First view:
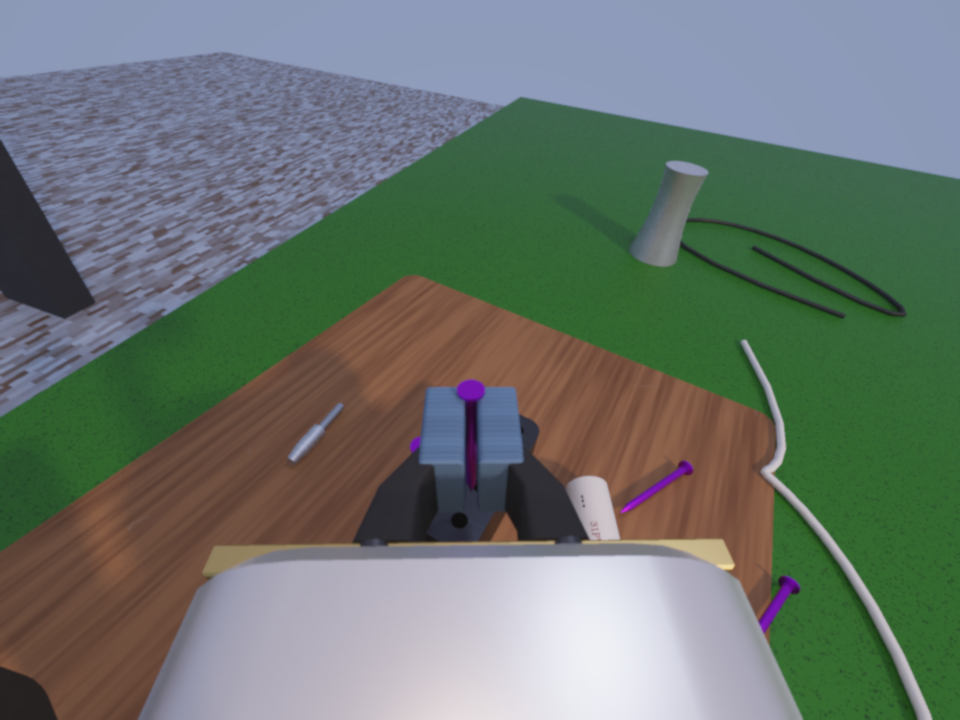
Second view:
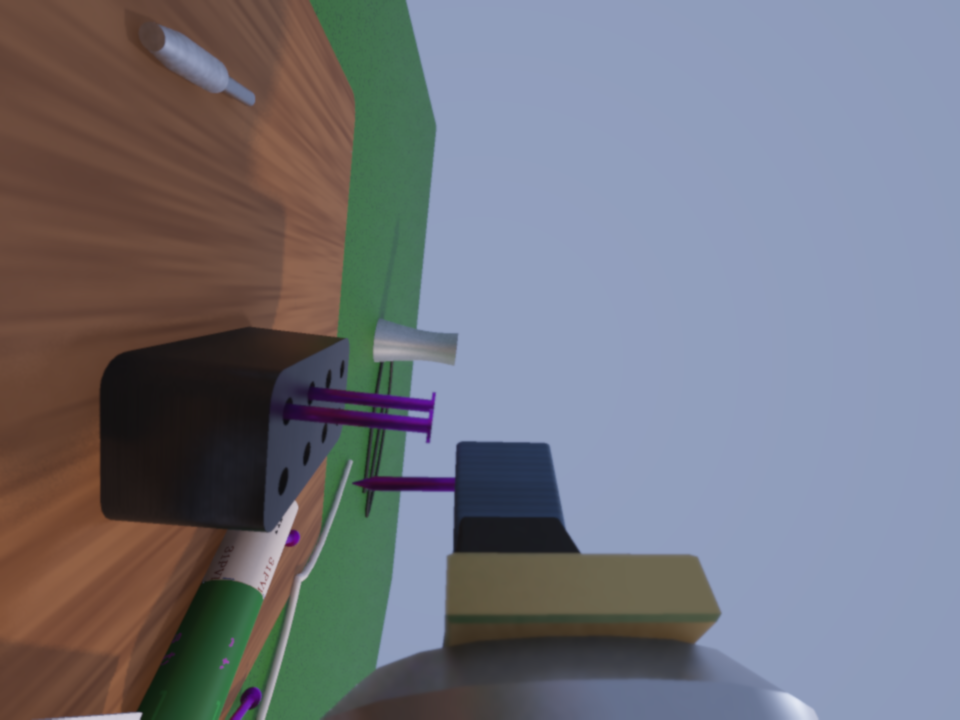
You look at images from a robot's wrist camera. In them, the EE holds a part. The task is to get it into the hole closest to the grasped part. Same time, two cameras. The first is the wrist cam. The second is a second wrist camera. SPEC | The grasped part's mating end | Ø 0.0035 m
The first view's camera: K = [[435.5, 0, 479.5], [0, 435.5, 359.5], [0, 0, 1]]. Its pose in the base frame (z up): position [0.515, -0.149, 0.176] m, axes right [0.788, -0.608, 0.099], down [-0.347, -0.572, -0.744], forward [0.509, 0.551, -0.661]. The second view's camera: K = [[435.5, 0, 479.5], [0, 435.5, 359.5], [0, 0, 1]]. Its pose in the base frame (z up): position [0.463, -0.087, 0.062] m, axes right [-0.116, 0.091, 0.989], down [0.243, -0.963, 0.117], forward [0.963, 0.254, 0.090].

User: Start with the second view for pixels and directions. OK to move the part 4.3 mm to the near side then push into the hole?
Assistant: Not yet. Tilt the part's back end 4.3° toward the bottom of the picture and 3.3° to the far side, pivoting on its leading end. Then make that move, and push it straight in.
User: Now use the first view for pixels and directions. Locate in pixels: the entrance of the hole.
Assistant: (459,520)
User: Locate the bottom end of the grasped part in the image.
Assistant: (471,490)
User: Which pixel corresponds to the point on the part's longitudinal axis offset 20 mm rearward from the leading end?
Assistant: (471,453)
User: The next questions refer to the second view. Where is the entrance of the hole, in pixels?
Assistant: (283,481)
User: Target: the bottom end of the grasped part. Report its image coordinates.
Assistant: (352,483)
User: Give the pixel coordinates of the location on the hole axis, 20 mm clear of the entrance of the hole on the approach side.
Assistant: (374,489)
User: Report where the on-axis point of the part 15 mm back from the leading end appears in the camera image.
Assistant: (416,484)
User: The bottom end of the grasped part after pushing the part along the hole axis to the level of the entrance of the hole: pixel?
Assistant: (290,477)
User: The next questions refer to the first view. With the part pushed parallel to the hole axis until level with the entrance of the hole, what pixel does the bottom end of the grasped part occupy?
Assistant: (467,512)
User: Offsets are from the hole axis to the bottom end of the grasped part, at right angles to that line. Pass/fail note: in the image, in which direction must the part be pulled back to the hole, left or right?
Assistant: Left
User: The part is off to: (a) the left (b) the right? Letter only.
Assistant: b
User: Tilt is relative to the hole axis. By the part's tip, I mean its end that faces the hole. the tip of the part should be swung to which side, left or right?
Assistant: left
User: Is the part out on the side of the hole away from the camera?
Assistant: Yes
